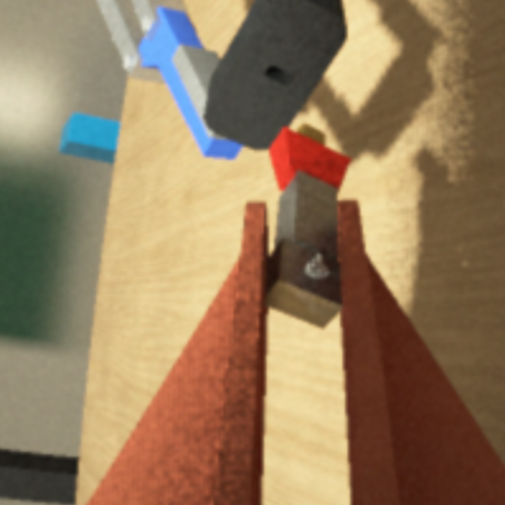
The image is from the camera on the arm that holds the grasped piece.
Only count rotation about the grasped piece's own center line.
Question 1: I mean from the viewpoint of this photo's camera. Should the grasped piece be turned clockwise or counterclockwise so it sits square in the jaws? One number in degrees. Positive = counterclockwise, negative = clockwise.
+31
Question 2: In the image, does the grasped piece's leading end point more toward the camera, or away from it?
away
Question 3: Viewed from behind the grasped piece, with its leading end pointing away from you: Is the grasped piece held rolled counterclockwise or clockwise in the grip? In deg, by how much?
31 deg clockwise
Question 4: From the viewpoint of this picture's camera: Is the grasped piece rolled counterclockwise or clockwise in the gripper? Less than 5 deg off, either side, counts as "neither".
clockwise
